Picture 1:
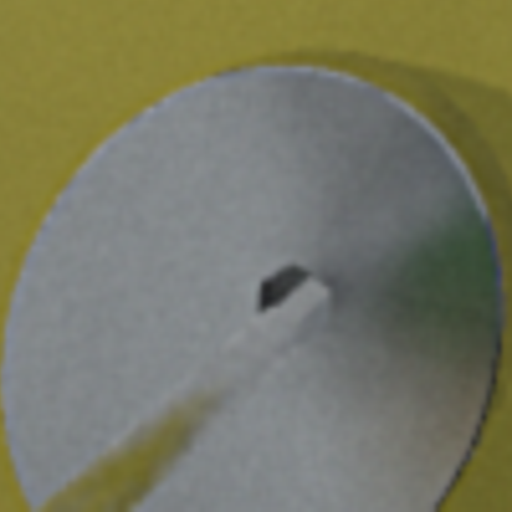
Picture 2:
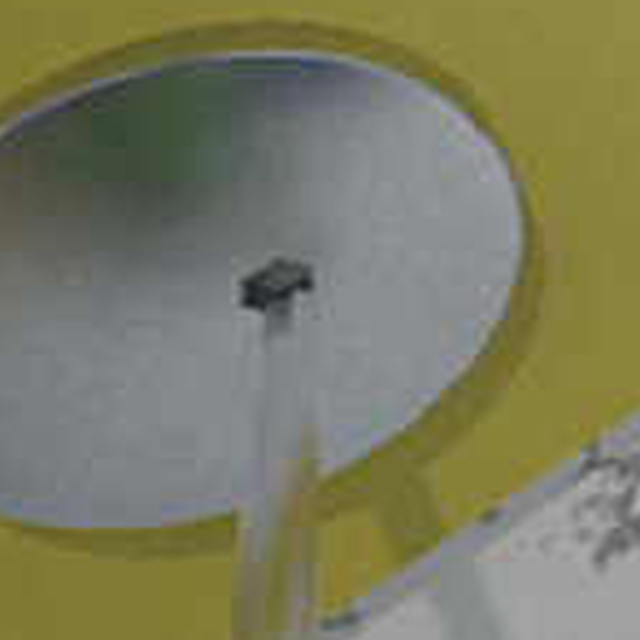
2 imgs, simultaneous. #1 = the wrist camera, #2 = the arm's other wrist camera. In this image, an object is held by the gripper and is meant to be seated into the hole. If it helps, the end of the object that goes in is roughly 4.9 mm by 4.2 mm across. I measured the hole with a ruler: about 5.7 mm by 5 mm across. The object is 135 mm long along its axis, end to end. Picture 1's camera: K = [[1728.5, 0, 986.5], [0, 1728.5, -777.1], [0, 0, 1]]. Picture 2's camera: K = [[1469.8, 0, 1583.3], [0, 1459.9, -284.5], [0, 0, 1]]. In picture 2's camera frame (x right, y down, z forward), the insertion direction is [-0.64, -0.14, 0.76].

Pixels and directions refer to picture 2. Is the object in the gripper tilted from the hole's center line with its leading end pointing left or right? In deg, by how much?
0°
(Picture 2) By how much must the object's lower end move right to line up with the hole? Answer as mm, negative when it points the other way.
-1.2
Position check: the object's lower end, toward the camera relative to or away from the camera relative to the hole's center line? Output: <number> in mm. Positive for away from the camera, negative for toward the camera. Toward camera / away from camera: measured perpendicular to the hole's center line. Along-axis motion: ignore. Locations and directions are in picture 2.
2.0
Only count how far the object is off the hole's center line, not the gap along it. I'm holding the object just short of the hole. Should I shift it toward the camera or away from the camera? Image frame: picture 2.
I should shift it toward the camera.
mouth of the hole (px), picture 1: (288, 300)
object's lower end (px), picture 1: (309, 304)
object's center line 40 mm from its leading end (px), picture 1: (130, 470)
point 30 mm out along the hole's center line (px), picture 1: (158, 413)
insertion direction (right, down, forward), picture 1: [-0.04, 0.29, 0.96]
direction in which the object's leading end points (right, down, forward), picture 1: [-0.04, 0.29, 0.96]
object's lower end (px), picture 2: (292, 311)
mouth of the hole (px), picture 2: (278, 289)
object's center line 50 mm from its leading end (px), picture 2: (274, 611)
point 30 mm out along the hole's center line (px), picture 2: (266, 442)
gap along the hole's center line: 1.0 mm
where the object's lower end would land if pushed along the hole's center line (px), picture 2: (292, 306)
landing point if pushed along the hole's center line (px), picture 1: (312, 300)
